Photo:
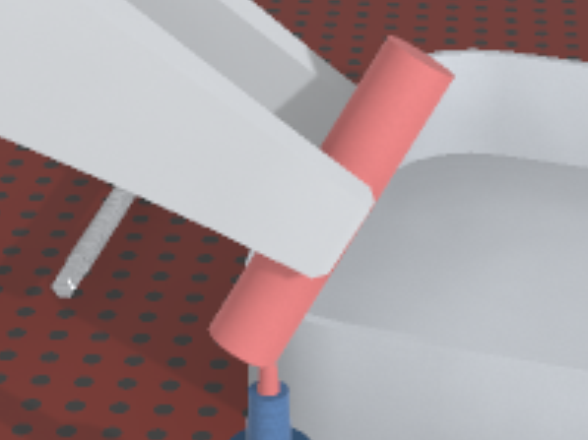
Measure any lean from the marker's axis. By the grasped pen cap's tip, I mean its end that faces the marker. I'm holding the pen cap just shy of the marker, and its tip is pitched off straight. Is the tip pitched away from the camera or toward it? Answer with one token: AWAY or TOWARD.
TOWARD
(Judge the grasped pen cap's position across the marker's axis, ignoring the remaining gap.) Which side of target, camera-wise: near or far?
Near.
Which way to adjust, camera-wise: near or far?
Far.
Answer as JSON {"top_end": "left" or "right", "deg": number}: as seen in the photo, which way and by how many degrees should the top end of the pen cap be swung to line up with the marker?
{"top_end": "left", "deg": 31.4}
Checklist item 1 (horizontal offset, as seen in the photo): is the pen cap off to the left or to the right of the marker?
Left
